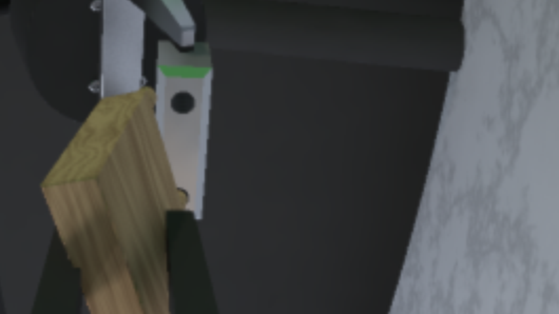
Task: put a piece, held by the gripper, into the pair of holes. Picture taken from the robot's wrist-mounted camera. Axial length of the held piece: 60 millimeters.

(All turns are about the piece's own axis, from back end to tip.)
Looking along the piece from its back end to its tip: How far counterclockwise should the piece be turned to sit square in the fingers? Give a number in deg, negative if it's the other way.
-18

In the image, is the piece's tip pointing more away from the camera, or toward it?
Away
